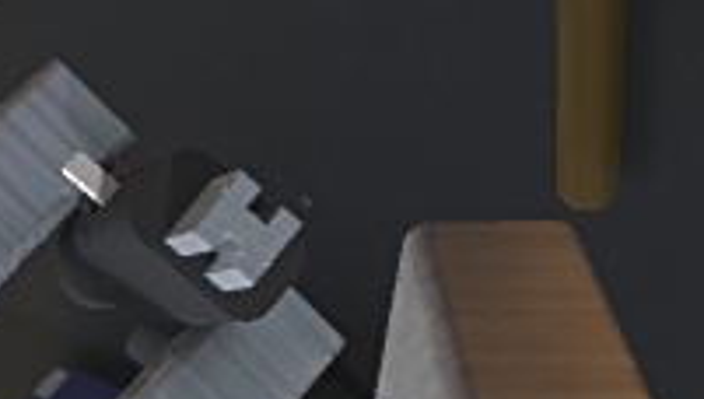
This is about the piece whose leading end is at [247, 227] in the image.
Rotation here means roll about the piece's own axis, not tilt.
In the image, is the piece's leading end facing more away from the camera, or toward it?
toward
